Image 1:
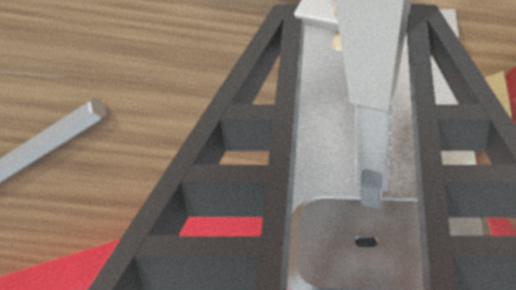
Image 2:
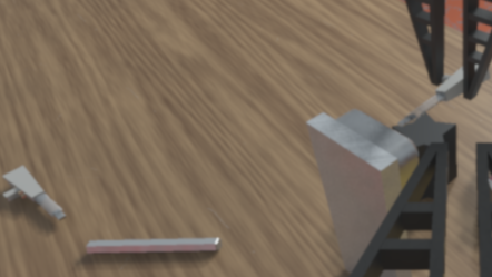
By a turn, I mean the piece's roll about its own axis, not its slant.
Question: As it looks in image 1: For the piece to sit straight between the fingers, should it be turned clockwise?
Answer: No
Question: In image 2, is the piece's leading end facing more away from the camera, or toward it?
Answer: Toward
